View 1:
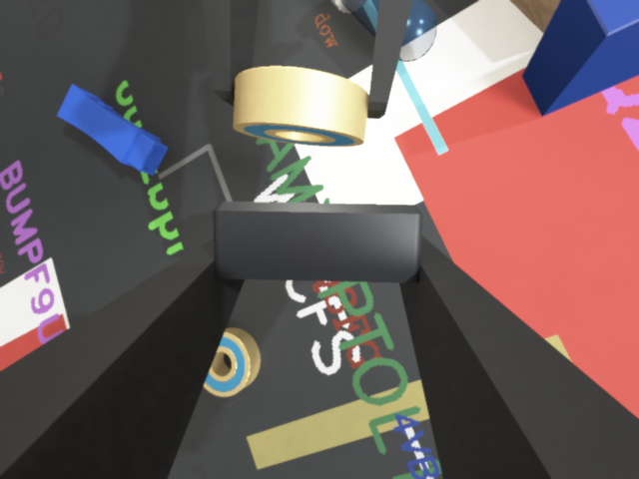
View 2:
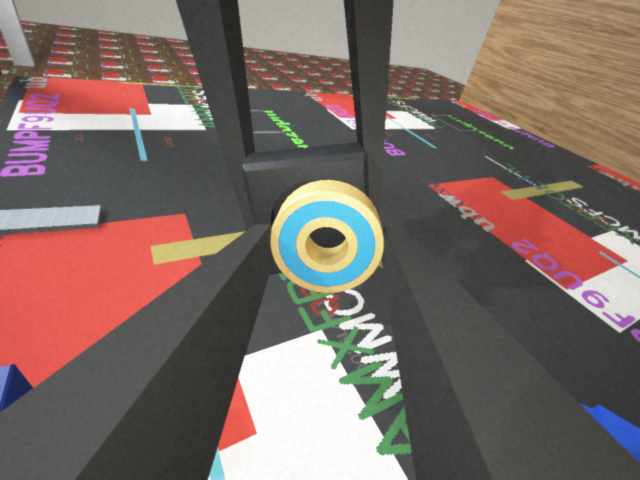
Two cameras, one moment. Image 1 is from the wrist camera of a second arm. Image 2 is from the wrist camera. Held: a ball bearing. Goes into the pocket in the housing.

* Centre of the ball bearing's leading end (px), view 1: (300, 136)
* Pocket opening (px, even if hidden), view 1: (317, 204)
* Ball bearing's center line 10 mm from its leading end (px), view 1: (303, 100)
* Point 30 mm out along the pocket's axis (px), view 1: (319, 105)
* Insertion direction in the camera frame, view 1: [-0.02, 0.99, 0.10]
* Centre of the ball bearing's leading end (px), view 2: (328, 230)
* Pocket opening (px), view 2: (315, 222)
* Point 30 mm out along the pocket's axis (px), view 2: (316, 262)
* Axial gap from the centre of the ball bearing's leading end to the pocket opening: 19.4 mm
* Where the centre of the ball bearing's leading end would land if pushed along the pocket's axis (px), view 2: (326, 208)
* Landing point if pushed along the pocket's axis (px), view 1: (299, 204)
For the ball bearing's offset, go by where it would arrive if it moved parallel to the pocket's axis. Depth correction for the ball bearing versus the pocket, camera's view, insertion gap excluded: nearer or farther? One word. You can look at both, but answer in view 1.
farther
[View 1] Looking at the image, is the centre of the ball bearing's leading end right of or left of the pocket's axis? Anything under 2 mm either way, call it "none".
Left
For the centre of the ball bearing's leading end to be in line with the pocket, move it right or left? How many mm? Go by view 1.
5.5 mm right
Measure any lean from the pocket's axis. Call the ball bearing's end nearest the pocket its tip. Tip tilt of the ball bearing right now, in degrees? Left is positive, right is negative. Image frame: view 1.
+4°
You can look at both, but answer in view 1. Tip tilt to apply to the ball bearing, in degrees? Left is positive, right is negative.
-4°
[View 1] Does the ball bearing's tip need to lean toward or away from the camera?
It needs to lean toward the camera.
